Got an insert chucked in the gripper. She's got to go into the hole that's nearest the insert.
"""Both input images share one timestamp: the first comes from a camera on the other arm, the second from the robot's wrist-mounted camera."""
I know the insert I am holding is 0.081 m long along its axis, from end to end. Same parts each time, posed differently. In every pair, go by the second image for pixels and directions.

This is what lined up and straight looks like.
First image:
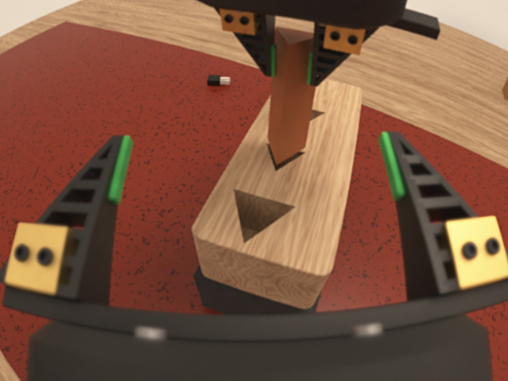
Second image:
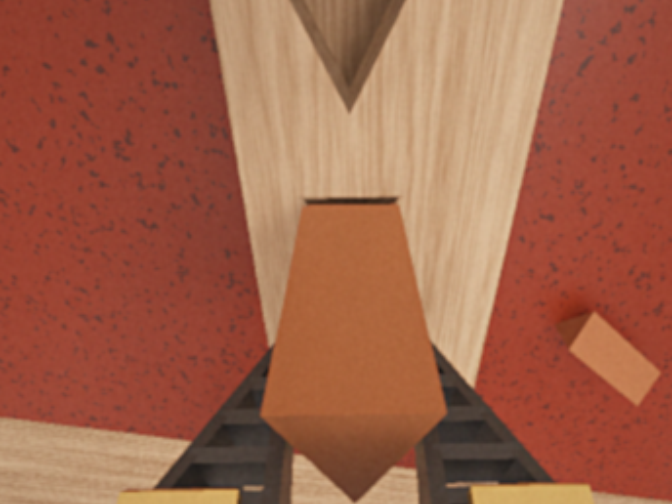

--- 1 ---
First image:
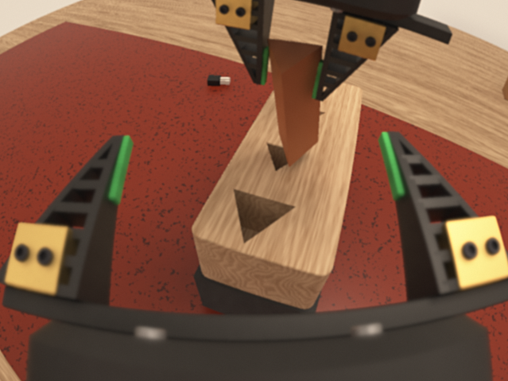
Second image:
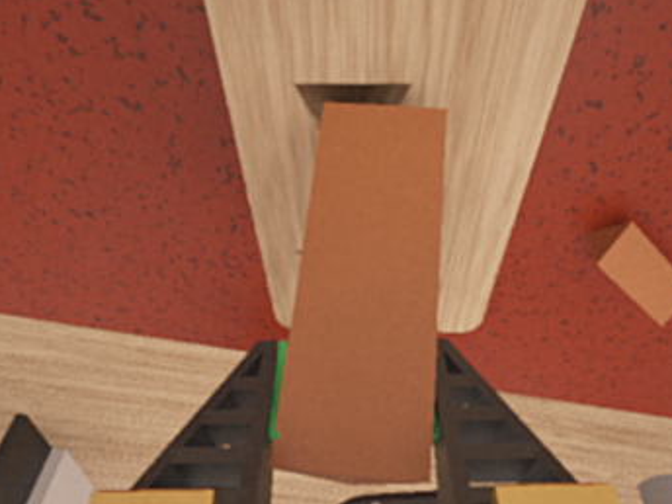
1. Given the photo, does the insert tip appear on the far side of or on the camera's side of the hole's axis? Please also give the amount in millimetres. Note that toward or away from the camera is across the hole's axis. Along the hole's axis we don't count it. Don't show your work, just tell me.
Camera's side, 1.1 mm

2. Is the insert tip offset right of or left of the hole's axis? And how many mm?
Right, 7.8 mm

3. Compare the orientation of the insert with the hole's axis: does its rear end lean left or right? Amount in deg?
Left, 3°
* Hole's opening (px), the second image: (352, 121)
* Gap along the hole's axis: 8.5 mm

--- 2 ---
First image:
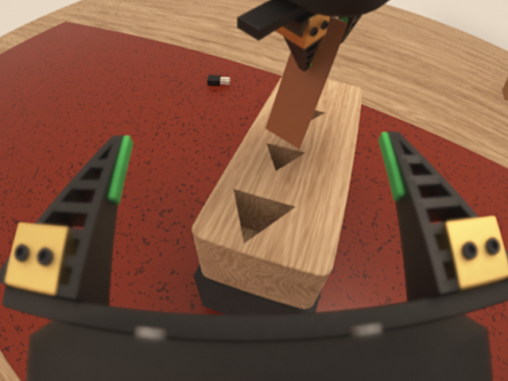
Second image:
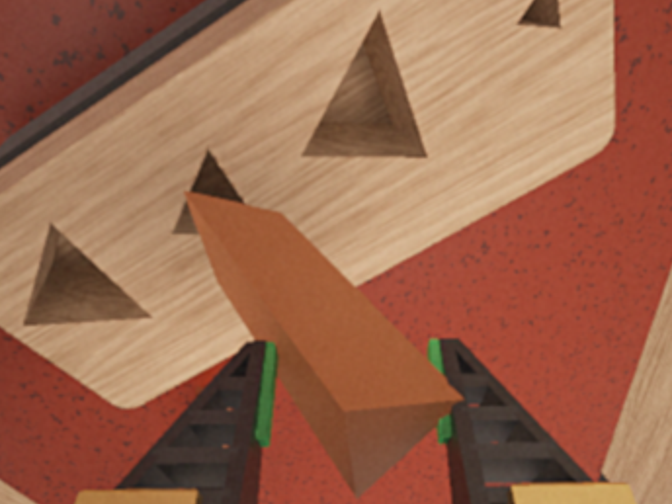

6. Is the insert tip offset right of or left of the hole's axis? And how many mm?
Right, 3.2 mm

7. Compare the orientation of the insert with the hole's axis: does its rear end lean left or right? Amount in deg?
Right, 17°
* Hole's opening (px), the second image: (215, 208)
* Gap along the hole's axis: 15.0 mm

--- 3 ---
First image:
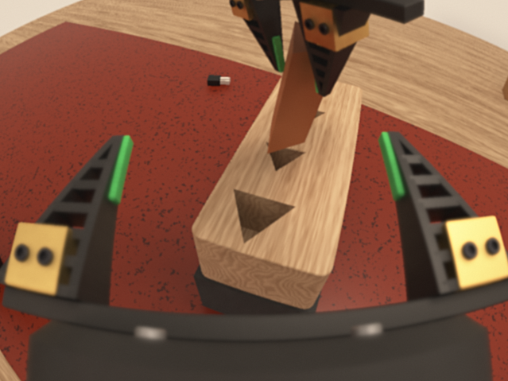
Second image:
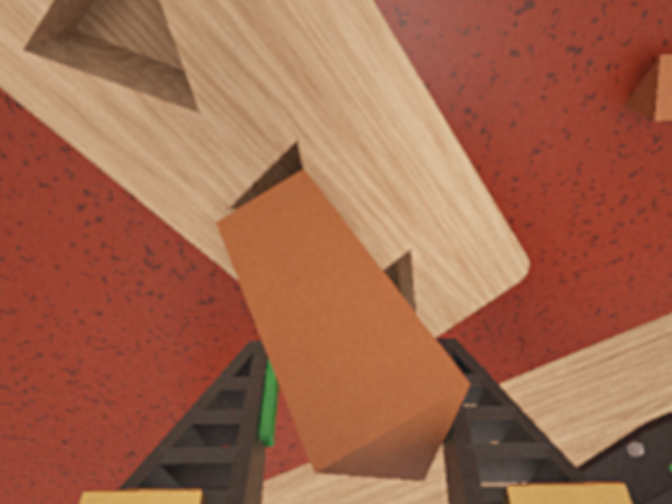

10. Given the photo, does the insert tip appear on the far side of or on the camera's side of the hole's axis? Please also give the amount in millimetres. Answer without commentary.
Far side, 1.1 mm

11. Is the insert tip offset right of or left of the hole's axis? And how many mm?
Left, 2.3 mm

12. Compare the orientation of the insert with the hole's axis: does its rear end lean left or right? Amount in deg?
Right, 16°
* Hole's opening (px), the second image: (282, 197)
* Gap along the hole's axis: 12.9 mm

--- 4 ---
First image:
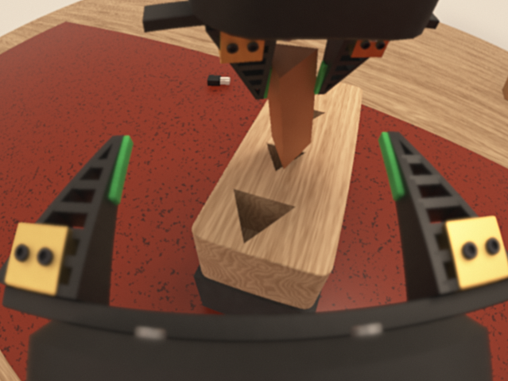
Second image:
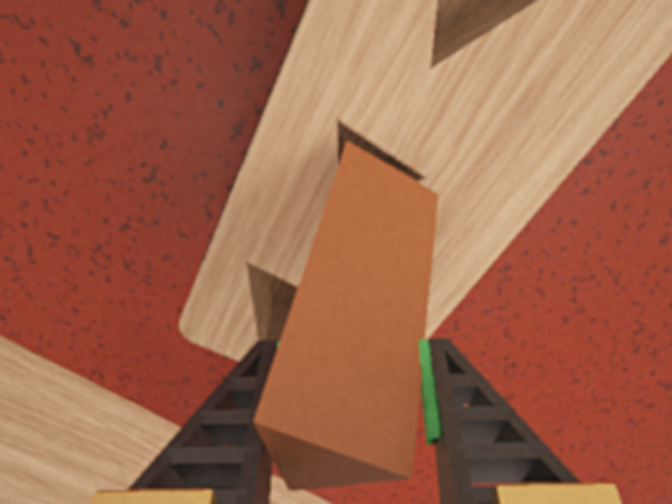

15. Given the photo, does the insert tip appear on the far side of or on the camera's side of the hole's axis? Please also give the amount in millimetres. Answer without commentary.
Far side, 2.4 mm

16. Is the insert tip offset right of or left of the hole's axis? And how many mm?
Right, 2.8 mm

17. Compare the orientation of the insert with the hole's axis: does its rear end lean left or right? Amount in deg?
Left, 13°
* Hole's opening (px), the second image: (366, 177)
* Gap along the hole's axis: 6.3 mm
